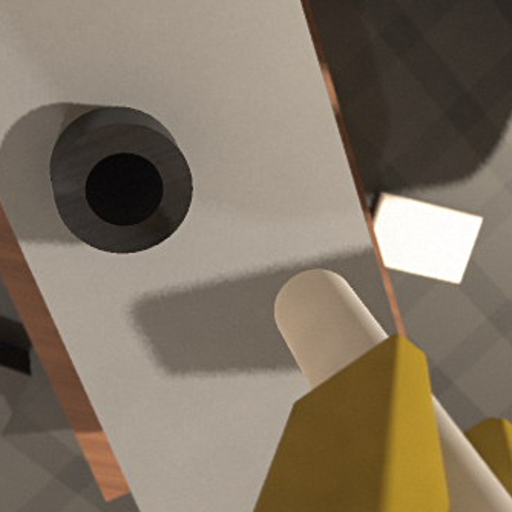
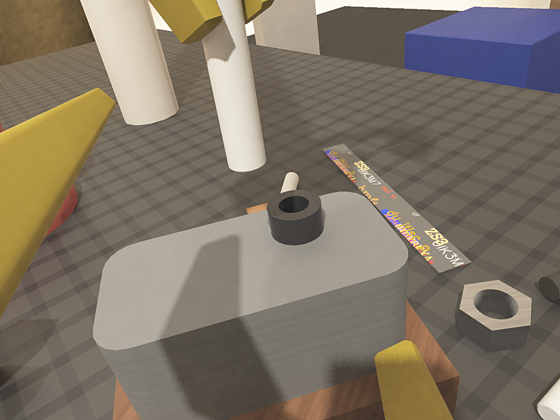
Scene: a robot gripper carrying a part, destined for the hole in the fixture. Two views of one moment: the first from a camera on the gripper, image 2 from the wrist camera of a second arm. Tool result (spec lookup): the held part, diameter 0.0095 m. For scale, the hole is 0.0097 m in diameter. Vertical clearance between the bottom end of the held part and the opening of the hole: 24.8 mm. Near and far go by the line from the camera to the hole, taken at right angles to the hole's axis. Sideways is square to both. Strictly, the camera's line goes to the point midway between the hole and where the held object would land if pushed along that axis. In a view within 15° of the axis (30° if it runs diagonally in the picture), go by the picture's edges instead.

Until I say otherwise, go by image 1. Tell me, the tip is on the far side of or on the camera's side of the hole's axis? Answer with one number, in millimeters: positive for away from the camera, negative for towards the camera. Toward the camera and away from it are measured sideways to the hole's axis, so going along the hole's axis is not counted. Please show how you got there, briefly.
Image 1: tip at [313, 305], hole at [124, 189]
Image 2: tip at [247, 165], hole at [293, 204]
Let g be the gap along the axis, d the offset away from image 1's camera, and s the offset to the right in image 1
s ≈ 13.4 mm
In image 1 it looks 19.4 mm out along the axis: 0.3 g + 0.94 d - 0.15 s = 19.4
In image 2 it looks 11.4 mm out along the axis: 0.84 g - 0.17 d - 0.51 s = 11.4
Solving: g = 24.7 mm, d = 14.9 mm
So: 14.9
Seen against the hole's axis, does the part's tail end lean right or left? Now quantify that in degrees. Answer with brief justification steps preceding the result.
Tip at [313, 305]
10 mm back along its center line: [334, 338]
If it were straight, that would be at [336, 340]
The difference has a component of 1.0 px left
At about 9.27 px/mm, that's 1.0 / 9.27 = 0.1 mm
Its tail end leans asin(0.1 / 10) = 1° that way, so its tip points right
So: Left, 1°
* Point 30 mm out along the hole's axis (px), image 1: [154, 270]
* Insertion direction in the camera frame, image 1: [-0.33, -0.35, 0.88]
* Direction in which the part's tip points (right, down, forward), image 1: [-0.31, -0.34, 0.89]
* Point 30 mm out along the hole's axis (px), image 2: [280, 114]
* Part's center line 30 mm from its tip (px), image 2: [224, 39]
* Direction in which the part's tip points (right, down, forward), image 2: [0.12, 0.84, 0.53]
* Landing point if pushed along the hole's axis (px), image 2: [263, 242]
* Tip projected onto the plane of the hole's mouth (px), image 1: [267, 237]
